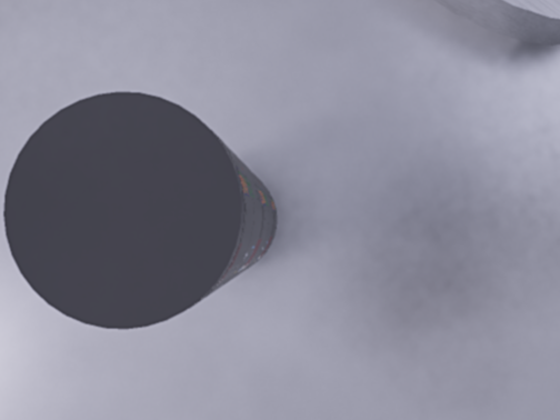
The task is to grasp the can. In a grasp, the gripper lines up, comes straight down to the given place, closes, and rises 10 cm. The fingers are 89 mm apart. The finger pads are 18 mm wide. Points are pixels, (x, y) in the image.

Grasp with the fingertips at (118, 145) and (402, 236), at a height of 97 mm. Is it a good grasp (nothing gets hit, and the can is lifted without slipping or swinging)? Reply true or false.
false
